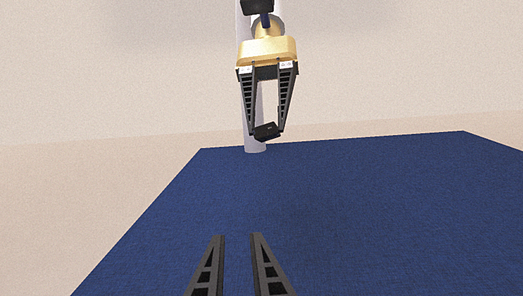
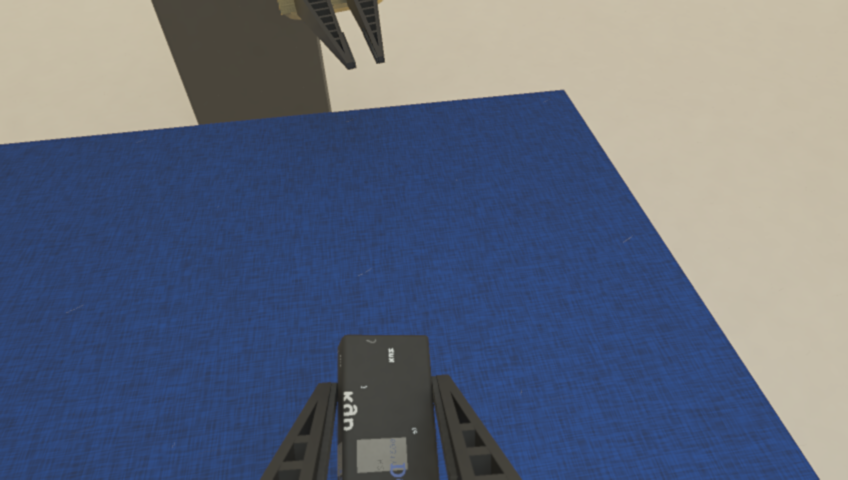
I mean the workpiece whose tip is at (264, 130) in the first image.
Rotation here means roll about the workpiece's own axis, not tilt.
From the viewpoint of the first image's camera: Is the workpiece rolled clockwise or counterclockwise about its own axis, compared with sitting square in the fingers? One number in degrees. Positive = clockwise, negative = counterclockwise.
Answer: -12

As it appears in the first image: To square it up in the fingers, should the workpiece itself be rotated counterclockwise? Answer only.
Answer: No
